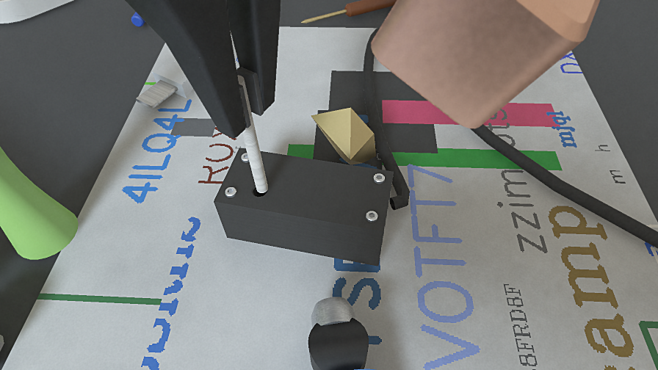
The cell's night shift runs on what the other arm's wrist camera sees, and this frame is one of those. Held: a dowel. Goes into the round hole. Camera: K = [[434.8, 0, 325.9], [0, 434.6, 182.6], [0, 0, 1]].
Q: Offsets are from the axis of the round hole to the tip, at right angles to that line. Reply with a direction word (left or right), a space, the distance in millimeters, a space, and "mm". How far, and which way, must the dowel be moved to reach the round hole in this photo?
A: left 1 mm
